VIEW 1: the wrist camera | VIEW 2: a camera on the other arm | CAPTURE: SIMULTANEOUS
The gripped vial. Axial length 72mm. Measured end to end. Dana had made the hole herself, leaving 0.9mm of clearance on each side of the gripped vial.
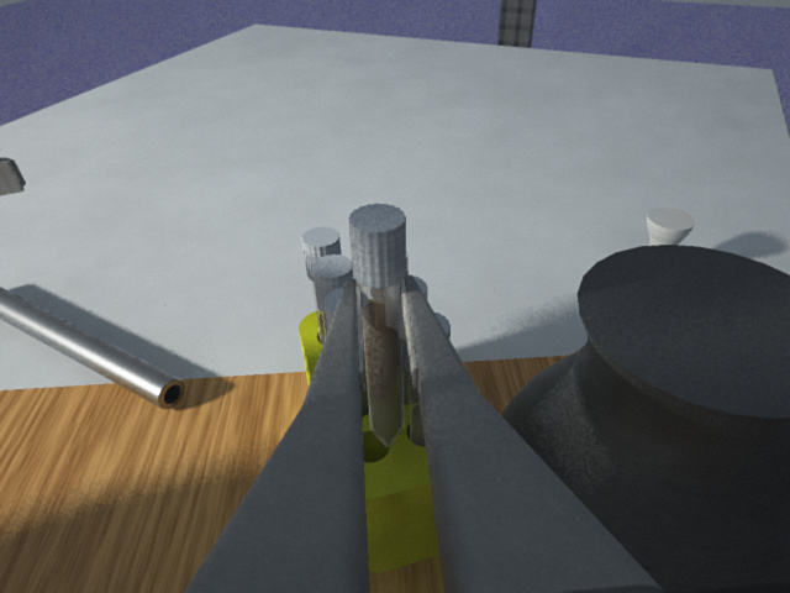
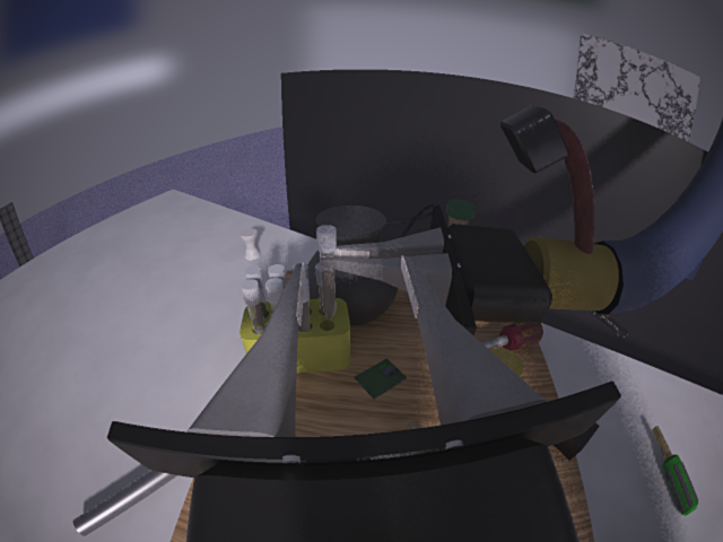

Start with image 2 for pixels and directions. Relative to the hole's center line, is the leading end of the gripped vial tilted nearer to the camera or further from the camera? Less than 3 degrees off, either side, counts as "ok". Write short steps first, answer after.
Leading end at (330, 318)
50 mm back along its center line: (327, 260)
If it were straight, that would be at (327, 260)
The difference has a component of 0.0 px nearer to the camera
At about 0.85 px/mm, that's 0.0 / 0.85 = 0.0 mm
Its rear end leans asin(0.0 / 50) = 0° that way
Final answer: ok

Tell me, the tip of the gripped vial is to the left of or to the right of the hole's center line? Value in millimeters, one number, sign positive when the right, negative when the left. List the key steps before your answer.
Leading end at (330, 318), hole at (327, 325)
Gap along the axis ≈ 1.9 mm
Pushed straight in, it lands at (330, 320)
Its miss has a component of 3.0 px to the right
Scale that way ≈ 1.39 px/mm
Offset = 3.0 / 1.39 = 2.2 mm
Final answer: 2.2

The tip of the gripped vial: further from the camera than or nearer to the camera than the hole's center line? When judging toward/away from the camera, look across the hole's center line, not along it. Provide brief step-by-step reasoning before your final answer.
Image 2: leading end at (330, 318), hole at (327, 325)
Image 1: leading end at (388, 443), hole at (370, 446)
Let g be the gap along the axis, d the offset away from image 2's camera, and s the offset to the right in image 2
s ≈ 2.1 mm
In image 2 it looks 4.5 mm out along the axis: 0.72 g + 0.69 d = 4.5
In image 1 it looks 4.8 mm across the axis (right is positive): 0.98 d + 0.18 s = 4.8
Solving: g = 1.9 mm, d = 4.5 mm
Final answer: Further

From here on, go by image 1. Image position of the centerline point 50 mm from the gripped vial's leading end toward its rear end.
(381, 302)

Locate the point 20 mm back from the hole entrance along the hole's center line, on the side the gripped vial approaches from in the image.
(366, 397)

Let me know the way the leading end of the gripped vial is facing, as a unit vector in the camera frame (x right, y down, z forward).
[0.02, 0.79, 0.62]

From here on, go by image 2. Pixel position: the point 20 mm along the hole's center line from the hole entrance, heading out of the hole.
(326, 304)

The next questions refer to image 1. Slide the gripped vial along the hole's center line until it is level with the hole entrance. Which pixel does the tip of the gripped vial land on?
(388, 448)
